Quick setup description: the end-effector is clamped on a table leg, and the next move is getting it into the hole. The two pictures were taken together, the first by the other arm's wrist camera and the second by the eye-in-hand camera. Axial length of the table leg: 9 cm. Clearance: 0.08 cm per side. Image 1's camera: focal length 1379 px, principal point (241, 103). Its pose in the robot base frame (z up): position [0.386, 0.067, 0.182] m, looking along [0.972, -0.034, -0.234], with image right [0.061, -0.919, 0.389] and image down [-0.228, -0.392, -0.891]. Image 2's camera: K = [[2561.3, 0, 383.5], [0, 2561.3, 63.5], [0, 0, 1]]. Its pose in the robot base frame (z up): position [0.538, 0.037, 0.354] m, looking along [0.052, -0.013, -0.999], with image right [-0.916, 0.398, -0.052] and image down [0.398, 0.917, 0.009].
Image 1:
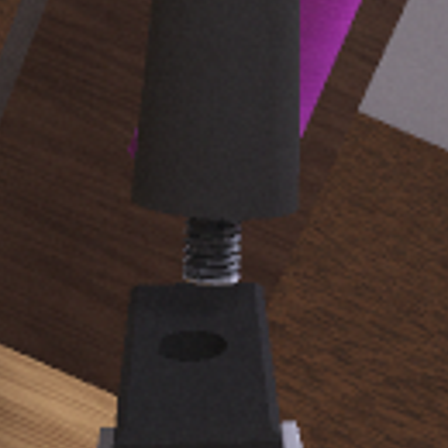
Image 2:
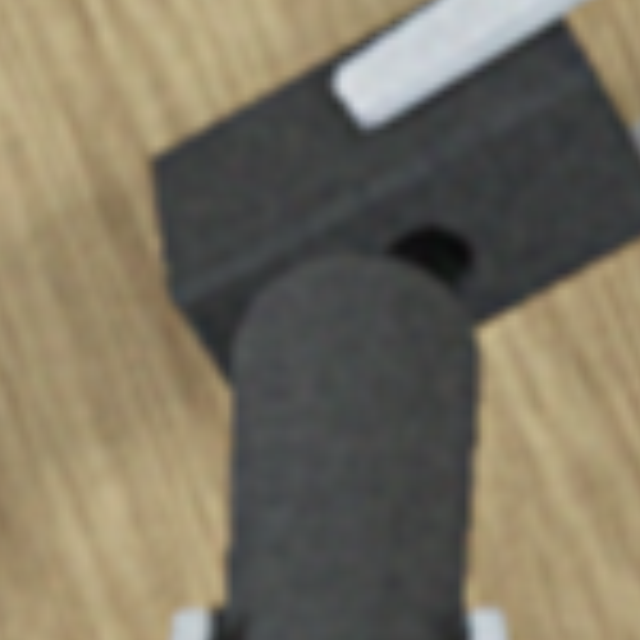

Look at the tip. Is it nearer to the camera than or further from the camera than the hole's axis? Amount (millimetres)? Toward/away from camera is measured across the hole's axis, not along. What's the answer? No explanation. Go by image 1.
Further, 7.0 mm

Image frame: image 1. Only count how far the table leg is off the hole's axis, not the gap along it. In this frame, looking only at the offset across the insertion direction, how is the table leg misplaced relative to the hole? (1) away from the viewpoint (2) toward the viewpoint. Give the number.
1

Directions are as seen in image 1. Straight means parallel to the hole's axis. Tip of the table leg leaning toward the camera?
Yes

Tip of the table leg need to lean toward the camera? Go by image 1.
No
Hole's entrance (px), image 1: (191, 345)
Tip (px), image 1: (210, 279)
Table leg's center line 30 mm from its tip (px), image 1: (223, 57)
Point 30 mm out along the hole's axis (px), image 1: (186, 125)
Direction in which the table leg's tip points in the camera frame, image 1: [-0.06, 0.99, 0.12]
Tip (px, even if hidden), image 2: (360, 314)
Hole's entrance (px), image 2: (428, 270)
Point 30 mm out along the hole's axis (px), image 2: (482, 423)
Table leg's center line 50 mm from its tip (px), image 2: (344, 617)
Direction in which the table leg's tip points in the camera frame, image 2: [0.02, -0.36, 0.93]
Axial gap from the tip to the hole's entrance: 6.4 mm
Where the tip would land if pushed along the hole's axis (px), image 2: (352, 284)
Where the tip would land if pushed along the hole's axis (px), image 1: (211, 323)
